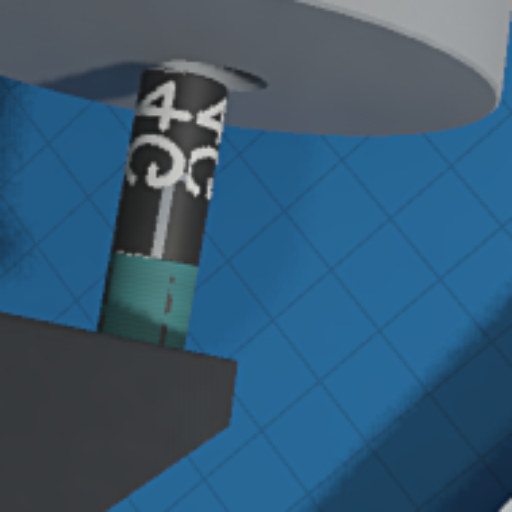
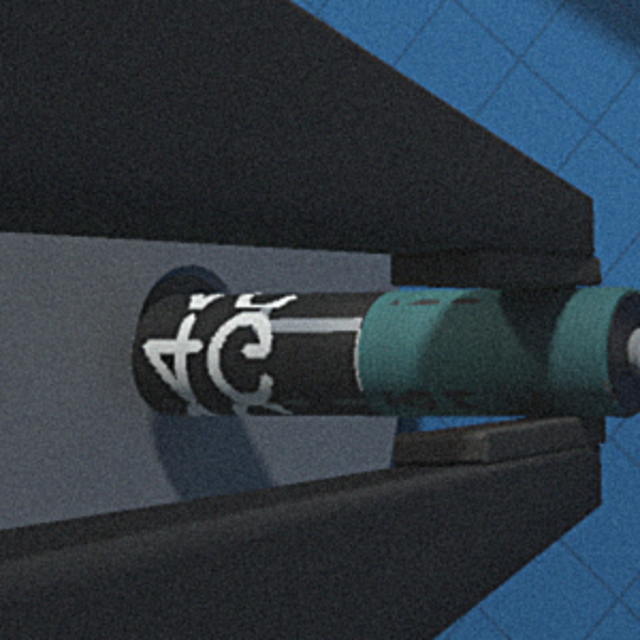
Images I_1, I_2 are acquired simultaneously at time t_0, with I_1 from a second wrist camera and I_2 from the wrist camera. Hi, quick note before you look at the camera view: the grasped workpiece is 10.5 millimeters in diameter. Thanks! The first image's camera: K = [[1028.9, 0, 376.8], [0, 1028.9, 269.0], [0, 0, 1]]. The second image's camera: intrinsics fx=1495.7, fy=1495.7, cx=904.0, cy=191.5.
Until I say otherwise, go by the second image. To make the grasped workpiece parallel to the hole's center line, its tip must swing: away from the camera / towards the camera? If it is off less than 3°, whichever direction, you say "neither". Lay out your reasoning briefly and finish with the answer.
Tip at (172, 355)
30 mm back along its center line: (479, 353)
If it were straight, that would be at (480, 339)
The difference has a component of 1.3 px towards the camera
At about 6.25 px/mm, that's 1.3 / 6.25 = 0.2 mm
Its tail end leans asin(0.2 / 30) = 0° that way
So: neither
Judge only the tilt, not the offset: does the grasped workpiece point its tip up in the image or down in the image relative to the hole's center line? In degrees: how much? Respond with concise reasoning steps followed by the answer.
Tip at (172, 355)
30 mm back along its center line: (479, 353)
If it were straight, that would be at (480, 339)
The difference has a component of 13.8 px down in the image
At about 12.11 px/mm, that's 13.8 / 12.11 = 1.1 mm
Its tail end leans asin(1.1 / 30) = 2° that way, so its tip points up in the image
So: up, 2°
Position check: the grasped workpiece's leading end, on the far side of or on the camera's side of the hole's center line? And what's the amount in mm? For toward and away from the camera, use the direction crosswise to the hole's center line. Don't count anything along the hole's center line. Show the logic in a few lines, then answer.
The second image: tip at (172, 355), hole at (192, 341)
The first image: tip at (185, 79), hole at (211, 76)
Let g be the gap along the axis, d the offset away from the second image's camera, and s the offset downward in the second image
s ≈ 1.1 mm
In the second image it looks -1.6 mm out along the axis: 0.77 g + 0.63 d = -1.6
In the first image it looks 0.8 mm out along the axis: 0.98 g + 0.19 d + 0.09 s = 0.8
Solving: g = 1.6 mm, d = -4.5 mm
So: camera's side, 4.5 mm
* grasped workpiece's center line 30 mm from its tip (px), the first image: (143, 325)
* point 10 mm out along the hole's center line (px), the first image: (201, 155)
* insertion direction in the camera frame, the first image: [0.12, -0.99, 0.05]
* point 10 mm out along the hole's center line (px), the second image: (288, 336)
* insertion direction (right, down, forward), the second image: [-0.97, 0.07, 0.24]
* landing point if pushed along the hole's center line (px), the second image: (156, 356)
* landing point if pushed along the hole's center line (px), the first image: (187, 66)
